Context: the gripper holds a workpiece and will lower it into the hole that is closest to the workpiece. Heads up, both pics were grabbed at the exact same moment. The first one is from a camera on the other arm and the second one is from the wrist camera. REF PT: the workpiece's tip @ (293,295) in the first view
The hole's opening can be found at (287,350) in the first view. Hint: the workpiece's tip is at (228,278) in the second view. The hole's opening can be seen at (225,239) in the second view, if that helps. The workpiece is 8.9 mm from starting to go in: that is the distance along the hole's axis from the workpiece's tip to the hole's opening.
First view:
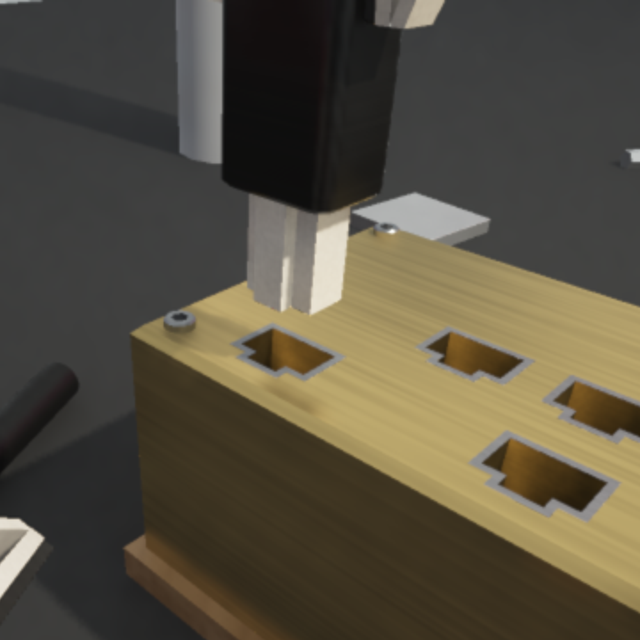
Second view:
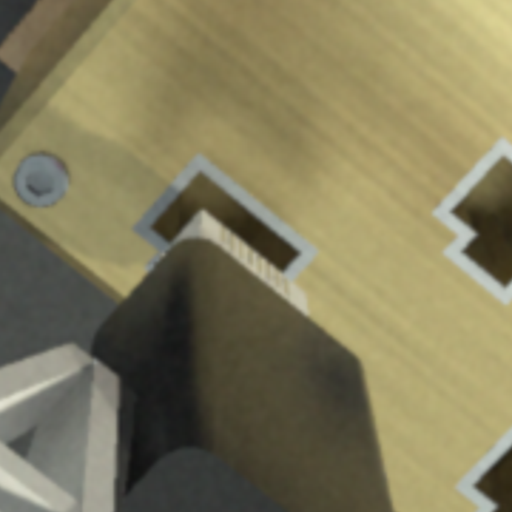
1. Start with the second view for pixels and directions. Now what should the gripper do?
It's lined up and straight, so slide it straight in.
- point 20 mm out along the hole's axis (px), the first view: (295,217)
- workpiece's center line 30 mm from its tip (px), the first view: (308,60)
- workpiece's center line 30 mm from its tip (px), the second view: (229,466)
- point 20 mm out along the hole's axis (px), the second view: (225,337)
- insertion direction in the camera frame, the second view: [0.00, -0.18, 0.98]
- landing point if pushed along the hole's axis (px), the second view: (228,238)
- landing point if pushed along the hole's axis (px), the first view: (289,350)
